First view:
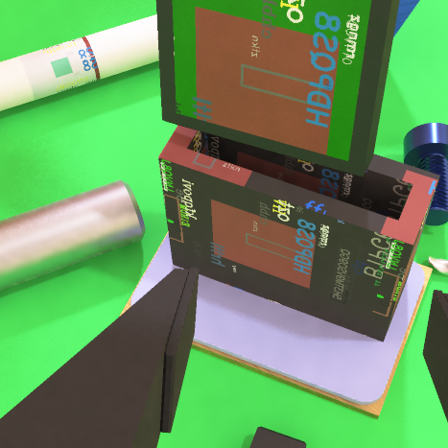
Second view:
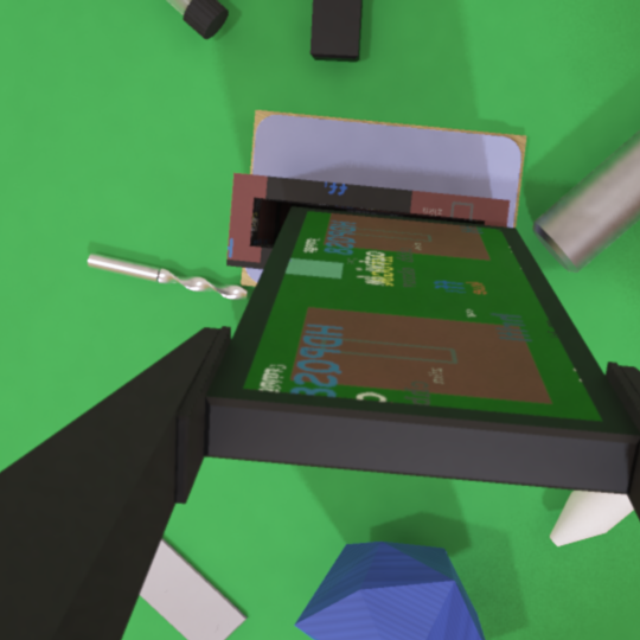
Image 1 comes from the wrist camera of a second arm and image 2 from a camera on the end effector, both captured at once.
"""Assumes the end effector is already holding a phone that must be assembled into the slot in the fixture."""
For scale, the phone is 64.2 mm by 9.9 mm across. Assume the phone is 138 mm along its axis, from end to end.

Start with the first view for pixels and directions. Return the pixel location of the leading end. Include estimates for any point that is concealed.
(265, 141)
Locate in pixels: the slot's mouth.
(298, 166)
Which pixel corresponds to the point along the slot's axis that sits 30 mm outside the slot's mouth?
(304, 97)
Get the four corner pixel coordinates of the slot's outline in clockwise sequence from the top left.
(206, 115), (413, 184), (398, 220), (186, 148)
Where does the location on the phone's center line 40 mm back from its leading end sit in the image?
(272, 19)
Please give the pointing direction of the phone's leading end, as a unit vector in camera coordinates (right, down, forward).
[-0.05, 0.70, 0.71]
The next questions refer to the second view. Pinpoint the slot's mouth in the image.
(366, 233)
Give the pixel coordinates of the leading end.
(402, 233)
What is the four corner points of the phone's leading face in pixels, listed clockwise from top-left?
(295, 209), (511, 229), (507, 257), (293, 236)
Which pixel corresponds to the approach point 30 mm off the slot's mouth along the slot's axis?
(359, 234)
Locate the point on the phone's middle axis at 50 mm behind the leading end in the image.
(406, 282)
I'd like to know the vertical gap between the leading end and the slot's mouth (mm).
7.9 mm
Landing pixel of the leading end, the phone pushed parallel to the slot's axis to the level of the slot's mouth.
(402, 233)
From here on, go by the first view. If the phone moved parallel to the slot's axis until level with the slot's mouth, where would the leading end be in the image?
(265, 158)
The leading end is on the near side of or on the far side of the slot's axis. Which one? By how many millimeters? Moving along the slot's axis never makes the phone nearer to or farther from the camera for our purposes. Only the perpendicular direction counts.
Far side, 2.4 mm
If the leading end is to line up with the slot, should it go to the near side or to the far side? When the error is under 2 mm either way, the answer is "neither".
Near side
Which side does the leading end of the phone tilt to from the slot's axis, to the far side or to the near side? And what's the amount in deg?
Near side, 13.1°
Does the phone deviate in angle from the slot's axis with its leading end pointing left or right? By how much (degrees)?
Left, 0.7°
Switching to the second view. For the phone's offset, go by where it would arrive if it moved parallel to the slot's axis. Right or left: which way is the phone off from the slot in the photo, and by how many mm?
Right, 10.8 mm
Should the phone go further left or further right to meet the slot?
left
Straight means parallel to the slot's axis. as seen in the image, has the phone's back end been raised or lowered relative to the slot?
it's been lowered.
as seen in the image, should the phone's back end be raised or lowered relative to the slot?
it should be raised.
